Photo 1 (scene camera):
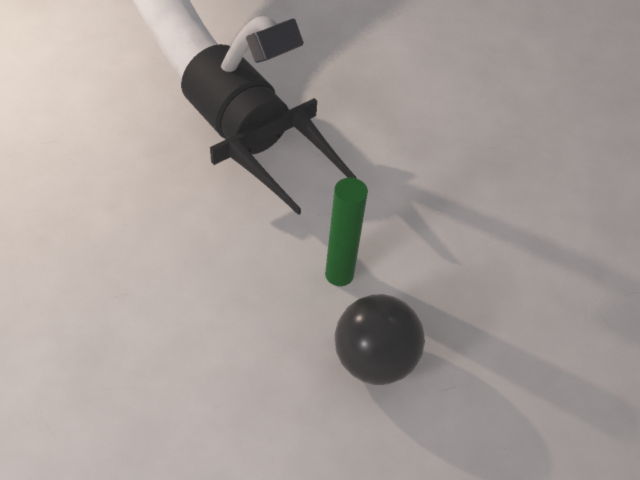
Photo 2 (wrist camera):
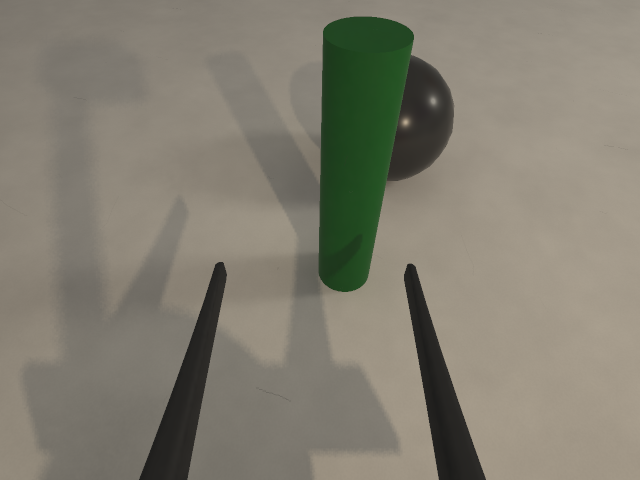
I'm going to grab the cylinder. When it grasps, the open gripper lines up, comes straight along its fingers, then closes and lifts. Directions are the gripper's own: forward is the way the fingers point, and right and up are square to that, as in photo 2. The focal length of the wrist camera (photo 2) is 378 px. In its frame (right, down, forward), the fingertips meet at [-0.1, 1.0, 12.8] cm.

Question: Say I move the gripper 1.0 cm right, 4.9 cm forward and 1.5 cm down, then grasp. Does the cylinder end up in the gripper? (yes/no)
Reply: yes
